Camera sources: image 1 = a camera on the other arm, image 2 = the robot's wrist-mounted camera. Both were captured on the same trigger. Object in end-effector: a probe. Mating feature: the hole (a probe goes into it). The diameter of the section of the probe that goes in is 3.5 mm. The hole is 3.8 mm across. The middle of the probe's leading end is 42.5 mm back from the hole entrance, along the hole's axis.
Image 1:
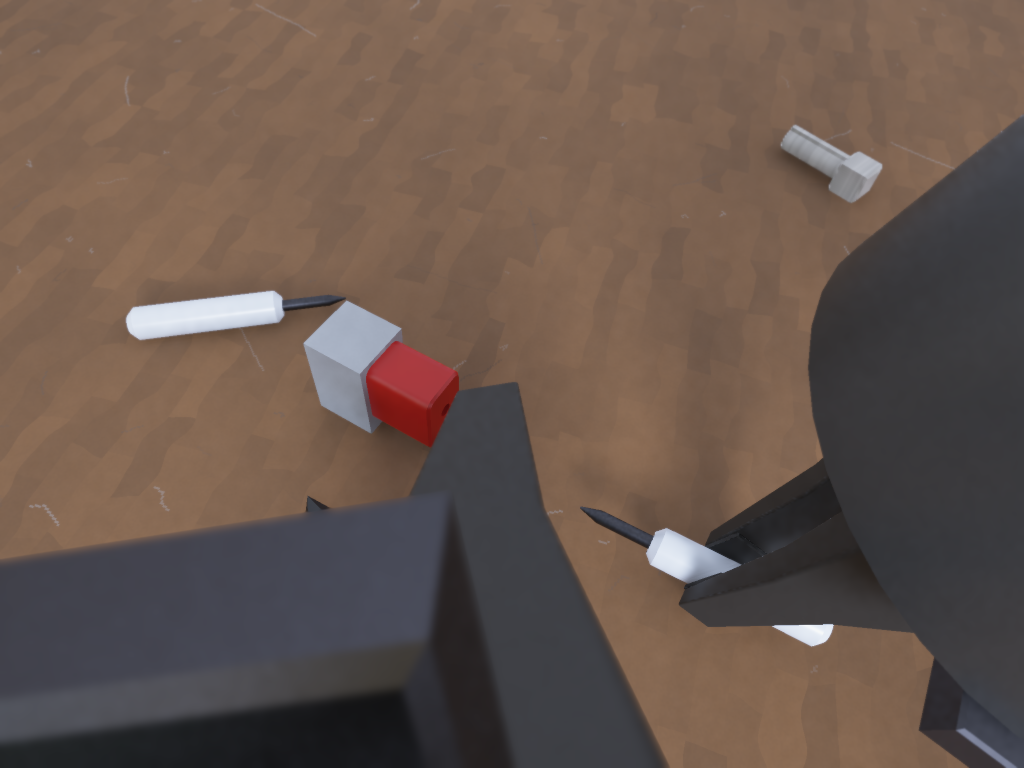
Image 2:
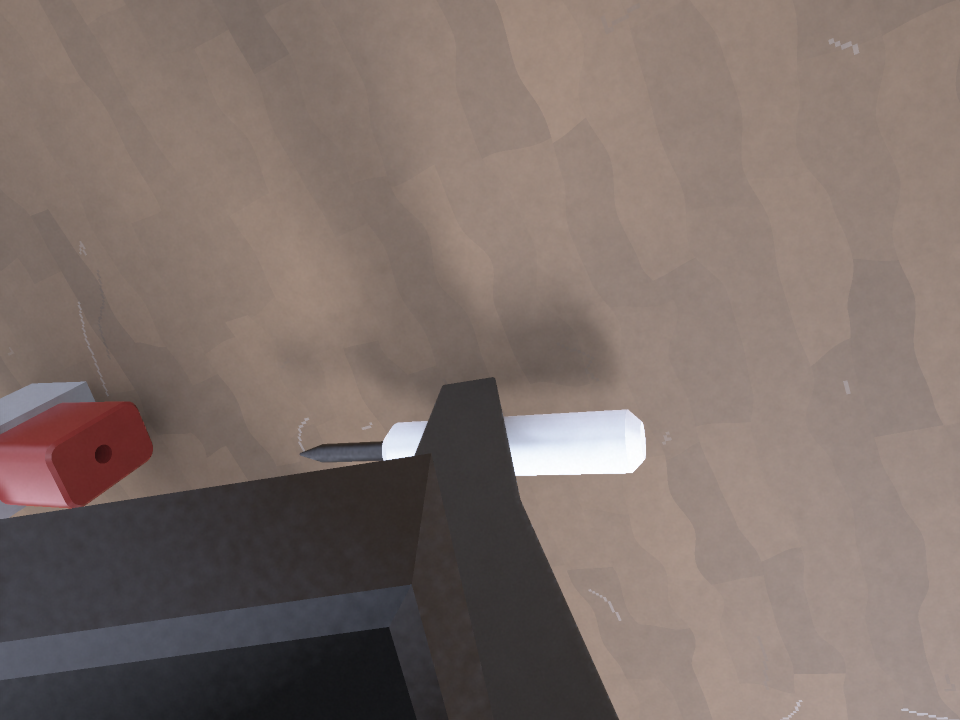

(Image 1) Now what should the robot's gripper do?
Swing the probe's back end 2 degrees toward the bottom of the picture, pivoting on its tip. Shift the probe 5 mm toward the top of the picture and 4 mm to the near side. Then push it straight in.
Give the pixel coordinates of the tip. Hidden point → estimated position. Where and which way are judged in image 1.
[580, 507]
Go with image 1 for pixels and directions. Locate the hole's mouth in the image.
[445, 410]
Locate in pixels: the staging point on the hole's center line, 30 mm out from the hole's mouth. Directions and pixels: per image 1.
[545, 463]
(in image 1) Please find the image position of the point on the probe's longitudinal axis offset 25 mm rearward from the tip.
[672, 553]
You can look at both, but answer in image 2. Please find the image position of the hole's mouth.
[103, 454]
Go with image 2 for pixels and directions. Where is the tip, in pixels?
[300, 454]
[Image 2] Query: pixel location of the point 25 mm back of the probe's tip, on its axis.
[418, 449]
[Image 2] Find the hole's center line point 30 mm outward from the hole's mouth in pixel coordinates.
[221, 456]
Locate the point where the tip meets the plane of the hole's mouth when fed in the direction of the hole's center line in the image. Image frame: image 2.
[132, 451]
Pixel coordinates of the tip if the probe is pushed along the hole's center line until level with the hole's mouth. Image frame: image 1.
[439, 430]
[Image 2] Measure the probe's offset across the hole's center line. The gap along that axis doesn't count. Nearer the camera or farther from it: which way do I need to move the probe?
Nearer the camera.
